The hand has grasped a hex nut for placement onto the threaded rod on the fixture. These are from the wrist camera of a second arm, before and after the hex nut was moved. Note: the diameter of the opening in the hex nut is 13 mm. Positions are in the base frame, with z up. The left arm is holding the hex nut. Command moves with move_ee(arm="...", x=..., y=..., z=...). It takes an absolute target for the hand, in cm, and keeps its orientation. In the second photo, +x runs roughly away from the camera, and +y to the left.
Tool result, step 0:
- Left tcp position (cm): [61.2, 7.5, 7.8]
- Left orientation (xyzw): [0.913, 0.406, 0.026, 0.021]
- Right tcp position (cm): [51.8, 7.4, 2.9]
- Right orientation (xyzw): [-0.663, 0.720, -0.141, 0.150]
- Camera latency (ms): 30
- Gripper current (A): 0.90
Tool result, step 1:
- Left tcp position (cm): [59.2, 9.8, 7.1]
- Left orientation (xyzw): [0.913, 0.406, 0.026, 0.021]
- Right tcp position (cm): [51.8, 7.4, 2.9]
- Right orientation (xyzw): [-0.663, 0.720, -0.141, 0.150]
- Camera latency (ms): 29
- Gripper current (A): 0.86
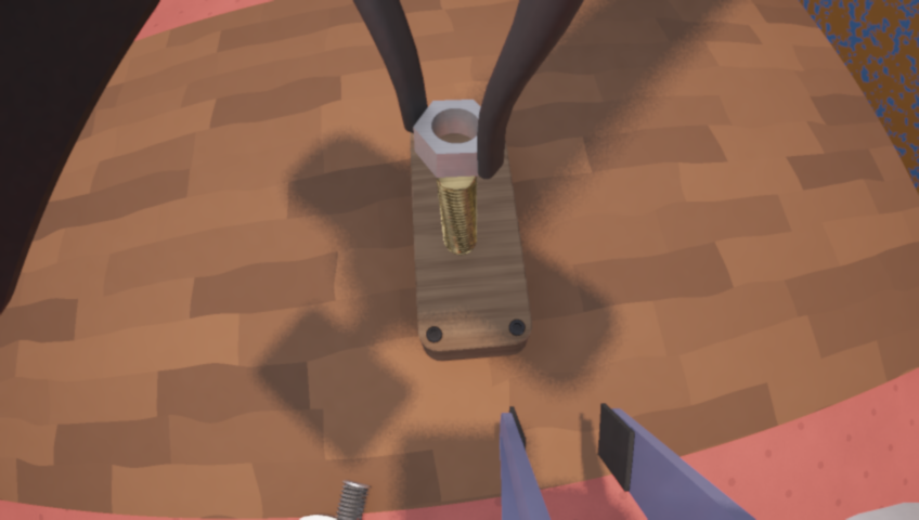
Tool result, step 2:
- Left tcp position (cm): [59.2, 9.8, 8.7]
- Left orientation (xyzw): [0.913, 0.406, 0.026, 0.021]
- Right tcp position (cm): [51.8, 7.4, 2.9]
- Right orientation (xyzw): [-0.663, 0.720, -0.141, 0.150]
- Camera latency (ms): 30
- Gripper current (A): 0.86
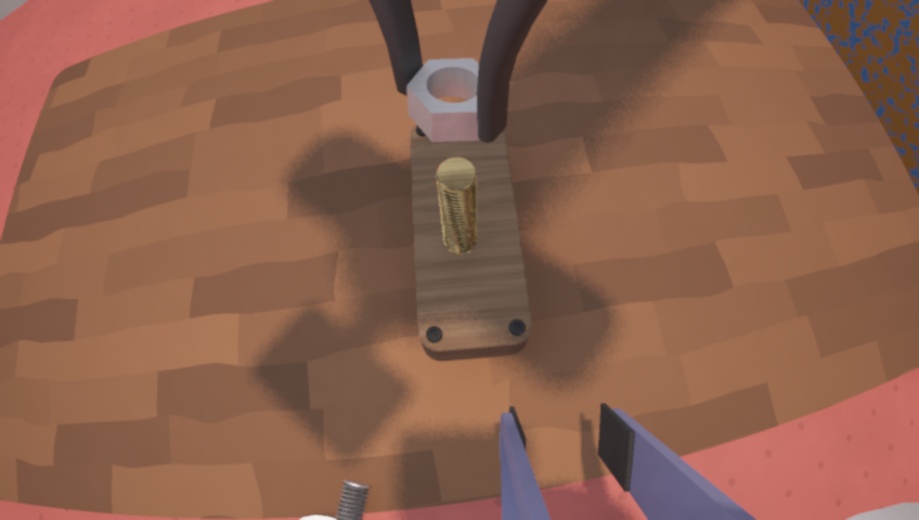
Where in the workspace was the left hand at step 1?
[59.2, 9.8, 7.1]
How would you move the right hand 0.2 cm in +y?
move_ee(arm="right", x=51.8, y=7.6, z=2.9)
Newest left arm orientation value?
[0.913, 0.406, 0.026, 0.021]
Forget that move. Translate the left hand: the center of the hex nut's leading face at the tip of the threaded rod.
move_ee(arm="left", x=58.9, y=9.8, z=6.5)
